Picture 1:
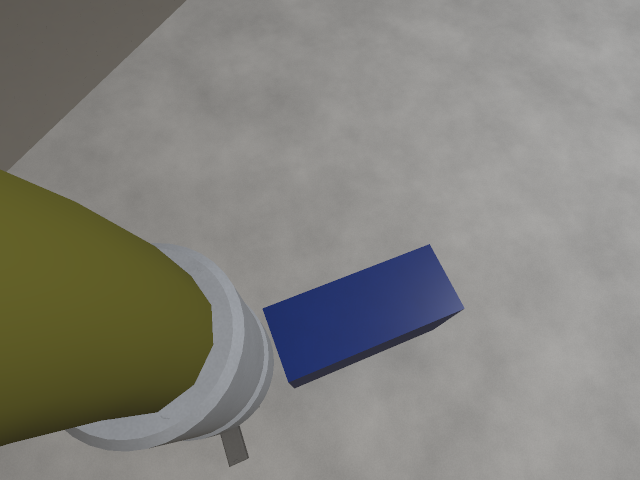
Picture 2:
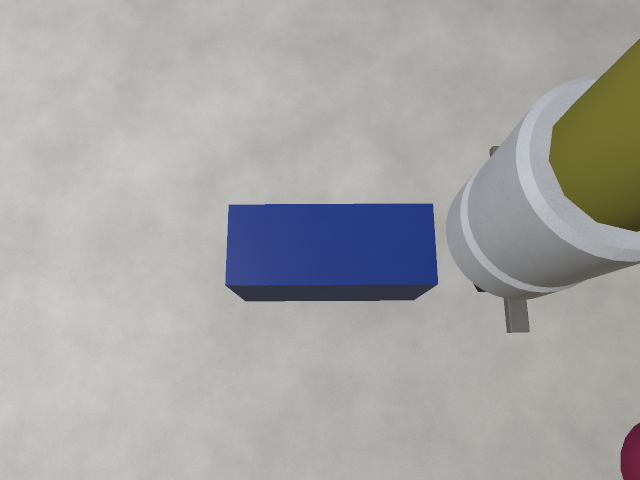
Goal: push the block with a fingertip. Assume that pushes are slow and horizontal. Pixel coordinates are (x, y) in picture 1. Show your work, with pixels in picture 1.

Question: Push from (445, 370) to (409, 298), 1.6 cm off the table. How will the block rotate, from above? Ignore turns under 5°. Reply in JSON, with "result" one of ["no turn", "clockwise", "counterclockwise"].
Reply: Center of mass: (358, 320)
Looking along the push, its line passes 4.3 cm right of the center of mass.
Pushing on the right turns it counterclockwise.
Answer: {"result": "counterclockwise"}
